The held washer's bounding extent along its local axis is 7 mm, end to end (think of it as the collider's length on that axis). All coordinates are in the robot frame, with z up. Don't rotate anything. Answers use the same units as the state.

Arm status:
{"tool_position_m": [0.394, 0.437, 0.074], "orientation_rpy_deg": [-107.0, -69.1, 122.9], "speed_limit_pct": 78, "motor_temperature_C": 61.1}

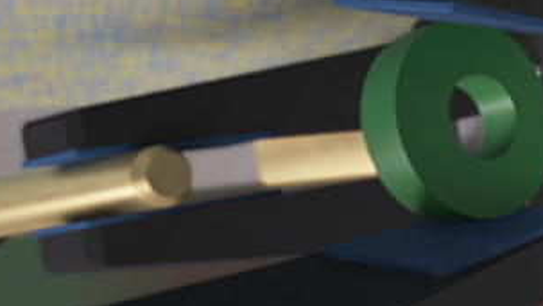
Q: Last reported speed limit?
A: 78%
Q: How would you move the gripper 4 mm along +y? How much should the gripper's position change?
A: [0.000, 0.004, 0.000]
